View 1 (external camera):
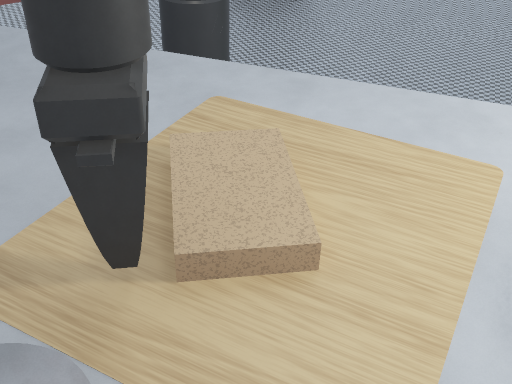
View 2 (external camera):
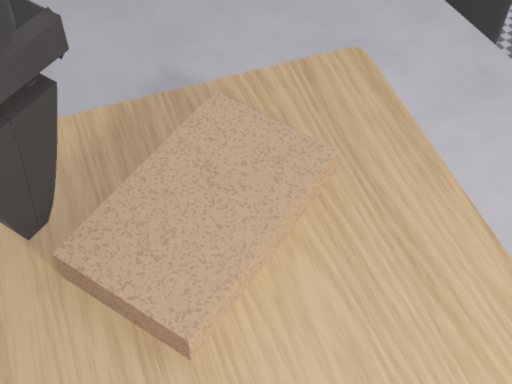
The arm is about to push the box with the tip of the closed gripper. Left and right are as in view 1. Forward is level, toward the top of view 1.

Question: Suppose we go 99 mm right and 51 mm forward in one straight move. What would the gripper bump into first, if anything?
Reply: The box
